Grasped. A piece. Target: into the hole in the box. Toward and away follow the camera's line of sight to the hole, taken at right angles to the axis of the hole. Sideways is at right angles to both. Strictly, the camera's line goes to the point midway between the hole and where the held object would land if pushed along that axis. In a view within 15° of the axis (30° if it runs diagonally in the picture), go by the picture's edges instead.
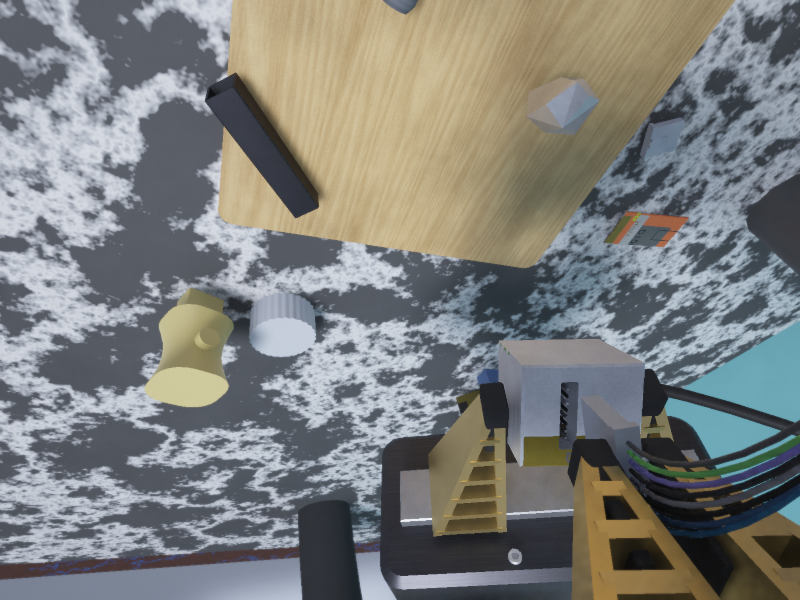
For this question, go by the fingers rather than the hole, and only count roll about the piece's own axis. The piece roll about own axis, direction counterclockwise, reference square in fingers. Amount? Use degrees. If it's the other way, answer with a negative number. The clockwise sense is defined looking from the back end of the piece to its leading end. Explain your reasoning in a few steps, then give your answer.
Across its leading end, its midline runs from x=584, y=433 to x=603, y=430
Square in the fingers, that would run from x=584, y=431 to x=603, y=431
So it's rolled about 9° counterclockwise
Final answer: 9

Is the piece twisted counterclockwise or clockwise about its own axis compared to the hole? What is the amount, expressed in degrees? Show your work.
Across its leading end, its midline runs from x=584, y=433 to x=603, y=430
Matched to the hole, that would run from x=584, y=431 to x=603, y=431
So it's rolled about 9° counterclockwise
Final answer: 9° counterclockwise

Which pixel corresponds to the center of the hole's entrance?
x=568, y=416

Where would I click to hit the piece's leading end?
x=593, y=431

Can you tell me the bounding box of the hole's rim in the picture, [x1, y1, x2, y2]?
[558, 382, 578, 449]

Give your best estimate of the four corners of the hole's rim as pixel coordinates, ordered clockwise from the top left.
x=561, y=382, x=578, y=382, x=576, y=449, x=558, y=449

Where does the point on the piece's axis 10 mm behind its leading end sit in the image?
x=612, y=452

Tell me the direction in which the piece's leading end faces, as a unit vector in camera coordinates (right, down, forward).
[0.03, -0.16, 0.99]

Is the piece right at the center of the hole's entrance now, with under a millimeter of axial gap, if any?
no

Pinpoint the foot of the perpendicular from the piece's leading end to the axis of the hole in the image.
x=586, y=435

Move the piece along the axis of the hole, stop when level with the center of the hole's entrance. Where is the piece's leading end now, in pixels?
x=575, y=413
